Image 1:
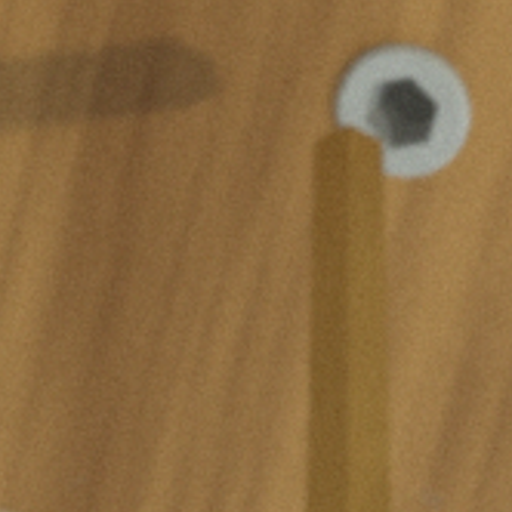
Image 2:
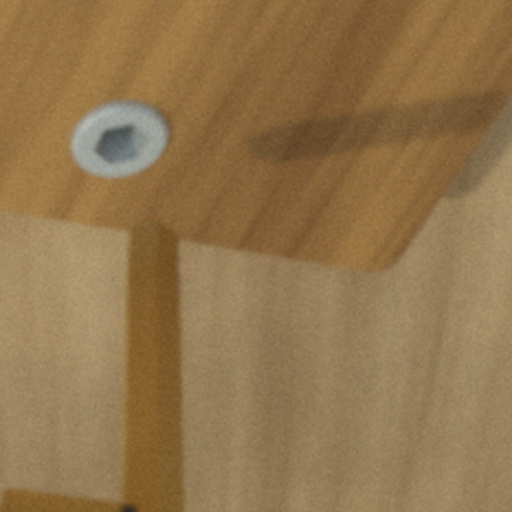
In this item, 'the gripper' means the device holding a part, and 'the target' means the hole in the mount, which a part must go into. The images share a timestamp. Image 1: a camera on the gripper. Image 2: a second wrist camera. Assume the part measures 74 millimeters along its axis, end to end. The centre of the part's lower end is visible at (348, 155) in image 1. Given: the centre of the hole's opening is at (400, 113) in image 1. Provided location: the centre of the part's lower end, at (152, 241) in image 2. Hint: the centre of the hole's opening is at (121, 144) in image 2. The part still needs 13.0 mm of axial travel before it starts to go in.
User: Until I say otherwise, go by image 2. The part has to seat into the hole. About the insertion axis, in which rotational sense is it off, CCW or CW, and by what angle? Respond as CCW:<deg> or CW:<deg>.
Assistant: CCW:13

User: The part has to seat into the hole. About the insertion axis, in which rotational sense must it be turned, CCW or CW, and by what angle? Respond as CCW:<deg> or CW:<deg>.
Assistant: CW:13

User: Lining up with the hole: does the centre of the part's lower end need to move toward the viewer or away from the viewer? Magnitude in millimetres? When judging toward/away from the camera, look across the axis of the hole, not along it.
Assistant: 0.9 mm toward

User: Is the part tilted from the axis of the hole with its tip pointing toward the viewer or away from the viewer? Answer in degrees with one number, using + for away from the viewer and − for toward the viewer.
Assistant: 17

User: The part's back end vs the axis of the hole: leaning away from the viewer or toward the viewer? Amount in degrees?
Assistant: 17° toward

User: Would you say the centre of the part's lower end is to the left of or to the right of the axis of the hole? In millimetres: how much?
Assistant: 0.4 mm right

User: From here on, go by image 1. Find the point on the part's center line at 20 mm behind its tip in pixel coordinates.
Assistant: (348, 321)

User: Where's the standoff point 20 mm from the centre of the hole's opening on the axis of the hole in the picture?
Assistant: (333, 196)

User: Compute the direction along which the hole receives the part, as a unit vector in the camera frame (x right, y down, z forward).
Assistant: [0.24, -0.18, 0.95]

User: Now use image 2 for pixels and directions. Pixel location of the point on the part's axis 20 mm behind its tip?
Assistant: (152, 361)

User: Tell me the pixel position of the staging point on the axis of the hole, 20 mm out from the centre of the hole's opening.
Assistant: (161, 289)

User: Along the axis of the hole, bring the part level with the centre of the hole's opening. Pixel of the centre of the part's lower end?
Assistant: (127, 149)

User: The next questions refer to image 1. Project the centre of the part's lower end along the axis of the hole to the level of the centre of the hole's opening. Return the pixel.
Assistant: (391, 103)
